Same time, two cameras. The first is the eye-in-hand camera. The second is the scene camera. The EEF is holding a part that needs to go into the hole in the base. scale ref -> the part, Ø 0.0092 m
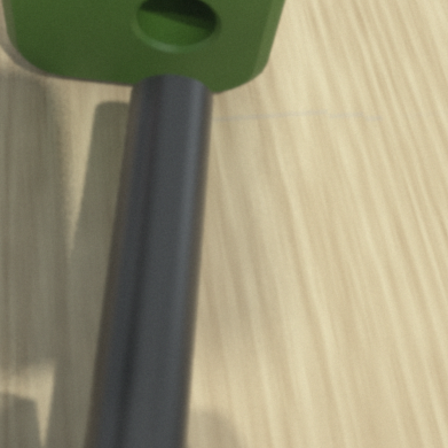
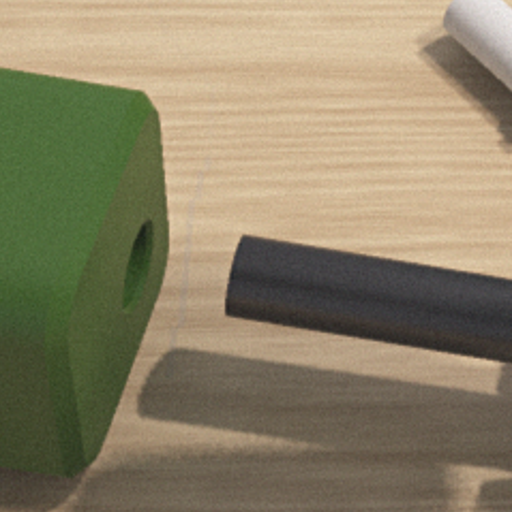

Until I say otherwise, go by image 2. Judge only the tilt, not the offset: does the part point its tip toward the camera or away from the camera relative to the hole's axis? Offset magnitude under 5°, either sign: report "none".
none
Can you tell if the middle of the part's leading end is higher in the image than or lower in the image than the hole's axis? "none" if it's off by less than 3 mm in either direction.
none
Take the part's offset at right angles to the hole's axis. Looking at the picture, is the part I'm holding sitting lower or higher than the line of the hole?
higher
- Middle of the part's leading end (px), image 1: [171, 98]
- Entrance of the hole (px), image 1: [175, 24]
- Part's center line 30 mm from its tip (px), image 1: [143, 369]
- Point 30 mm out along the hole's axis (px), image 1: [146, 261]
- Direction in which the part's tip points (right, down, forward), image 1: [0.13, -0.88, 0.46]
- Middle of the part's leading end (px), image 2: [235, 275]
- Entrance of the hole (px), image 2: [138, 266]
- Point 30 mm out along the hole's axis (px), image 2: [404, 310]
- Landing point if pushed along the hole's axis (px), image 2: [139, 259]
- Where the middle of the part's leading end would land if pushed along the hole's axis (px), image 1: [181, 21]
